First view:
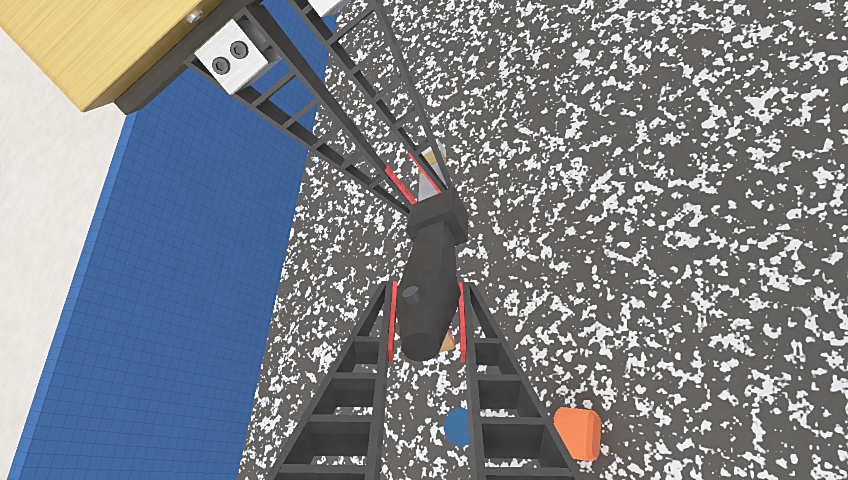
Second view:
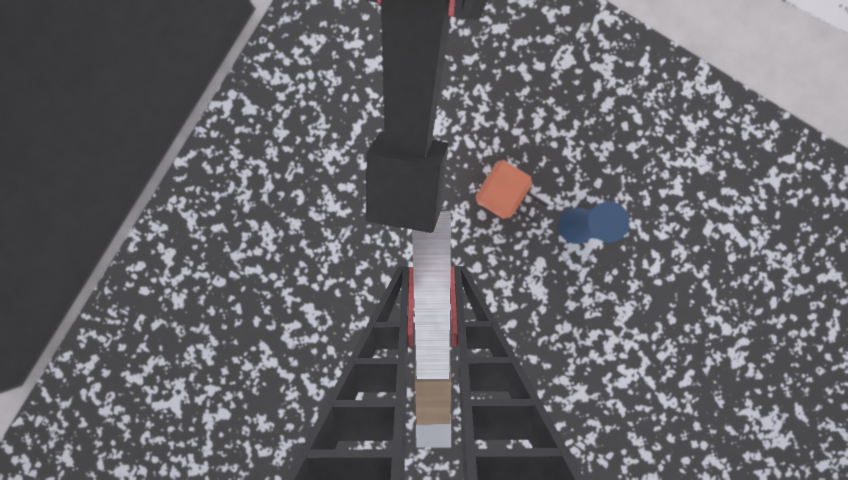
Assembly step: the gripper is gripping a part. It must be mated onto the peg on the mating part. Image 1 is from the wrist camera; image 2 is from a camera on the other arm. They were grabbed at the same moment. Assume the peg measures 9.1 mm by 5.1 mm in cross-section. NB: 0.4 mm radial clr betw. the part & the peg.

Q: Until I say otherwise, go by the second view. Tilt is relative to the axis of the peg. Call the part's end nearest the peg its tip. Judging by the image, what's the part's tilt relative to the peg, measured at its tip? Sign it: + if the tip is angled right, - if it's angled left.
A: -5.1°

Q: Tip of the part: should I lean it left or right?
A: Right.

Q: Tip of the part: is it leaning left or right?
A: Left.

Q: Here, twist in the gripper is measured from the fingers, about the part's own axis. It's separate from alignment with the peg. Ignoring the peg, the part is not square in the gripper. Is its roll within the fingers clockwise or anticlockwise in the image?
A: Anticlockwise

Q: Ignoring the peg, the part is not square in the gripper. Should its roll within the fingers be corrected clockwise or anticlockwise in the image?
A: Clockwise

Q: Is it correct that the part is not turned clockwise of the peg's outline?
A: No

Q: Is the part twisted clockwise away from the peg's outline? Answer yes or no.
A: Yes

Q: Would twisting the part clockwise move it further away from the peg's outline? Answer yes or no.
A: Yes

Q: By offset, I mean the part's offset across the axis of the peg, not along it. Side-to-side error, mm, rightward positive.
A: -6.2 mm

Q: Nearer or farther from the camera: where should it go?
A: farther
